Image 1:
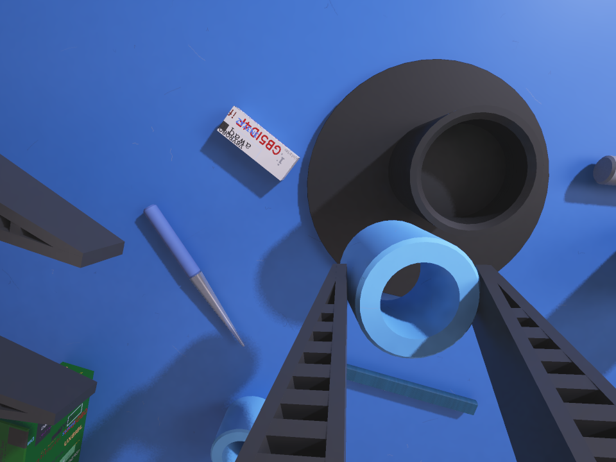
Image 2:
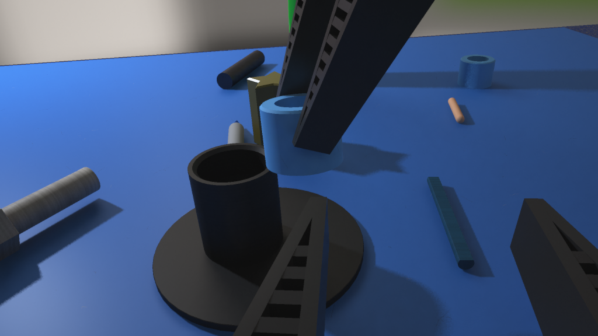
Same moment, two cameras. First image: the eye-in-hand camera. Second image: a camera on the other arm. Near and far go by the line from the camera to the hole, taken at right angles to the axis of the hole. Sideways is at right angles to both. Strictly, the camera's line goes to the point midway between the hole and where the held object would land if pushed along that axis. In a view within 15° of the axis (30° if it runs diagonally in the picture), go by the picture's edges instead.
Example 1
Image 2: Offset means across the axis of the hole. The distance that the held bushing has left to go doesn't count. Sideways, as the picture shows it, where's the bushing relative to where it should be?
Too far right

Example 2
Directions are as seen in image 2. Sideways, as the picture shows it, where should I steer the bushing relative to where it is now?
Further left

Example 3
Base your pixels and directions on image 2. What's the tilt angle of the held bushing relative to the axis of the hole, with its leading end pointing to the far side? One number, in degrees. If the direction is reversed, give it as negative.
-8

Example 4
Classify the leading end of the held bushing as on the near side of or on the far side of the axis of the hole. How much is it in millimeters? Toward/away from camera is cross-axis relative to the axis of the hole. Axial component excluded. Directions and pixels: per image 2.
27.7 mm to the near side

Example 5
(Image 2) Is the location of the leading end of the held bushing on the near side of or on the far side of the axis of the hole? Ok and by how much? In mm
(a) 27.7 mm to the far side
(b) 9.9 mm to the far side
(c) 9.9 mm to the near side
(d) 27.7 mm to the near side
d

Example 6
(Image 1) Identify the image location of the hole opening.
[475, 173]

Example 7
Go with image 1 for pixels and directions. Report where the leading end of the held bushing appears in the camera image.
[389, 270]

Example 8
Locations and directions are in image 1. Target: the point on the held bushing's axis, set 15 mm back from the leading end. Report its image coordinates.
[404, 285]

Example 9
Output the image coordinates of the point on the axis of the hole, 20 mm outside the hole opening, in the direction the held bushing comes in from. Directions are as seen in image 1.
[502, 175]

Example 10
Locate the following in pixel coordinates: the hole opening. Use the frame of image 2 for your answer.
[232, 162]

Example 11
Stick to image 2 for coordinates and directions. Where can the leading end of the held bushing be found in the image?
[304, 161]

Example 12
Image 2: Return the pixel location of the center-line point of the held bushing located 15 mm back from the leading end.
[301, 129]

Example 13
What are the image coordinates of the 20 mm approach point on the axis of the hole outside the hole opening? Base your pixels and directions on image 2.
[226, 126]

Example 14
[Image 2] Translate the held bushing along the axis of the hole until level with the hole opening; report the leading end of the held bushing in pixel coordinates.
[305, 181]

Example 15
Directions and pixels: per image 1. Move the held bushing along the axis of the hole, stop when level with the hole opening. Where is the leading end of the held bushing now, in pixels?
[384, 261]
